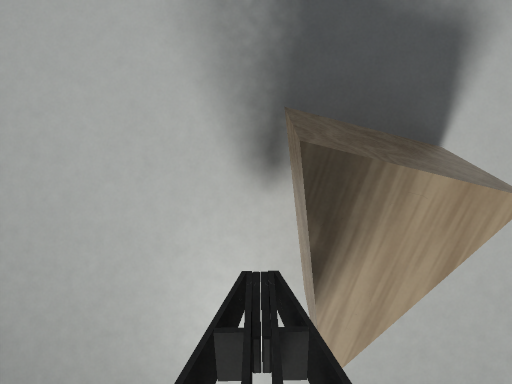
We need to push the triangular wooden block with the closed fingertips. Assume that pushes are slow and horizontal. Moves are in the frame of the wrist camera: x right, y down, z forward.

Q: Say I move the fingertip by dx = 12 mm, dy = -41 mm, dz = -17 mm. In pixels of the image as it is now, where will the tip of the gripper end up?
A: [312, 137]

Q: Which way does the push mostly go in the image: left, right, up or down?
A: up

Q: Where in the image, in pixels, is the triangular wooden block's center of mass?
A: [358, 216]

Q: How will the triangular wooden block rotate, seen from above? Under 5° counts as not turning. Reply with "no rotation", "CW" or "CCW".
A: CW

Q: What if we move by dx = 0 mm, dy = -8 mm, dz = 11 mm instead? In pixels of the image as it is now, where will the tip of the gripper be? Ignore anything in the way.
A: [260, 253]

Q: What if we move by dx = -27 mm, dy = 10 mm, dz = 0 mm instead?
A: [169, 319]
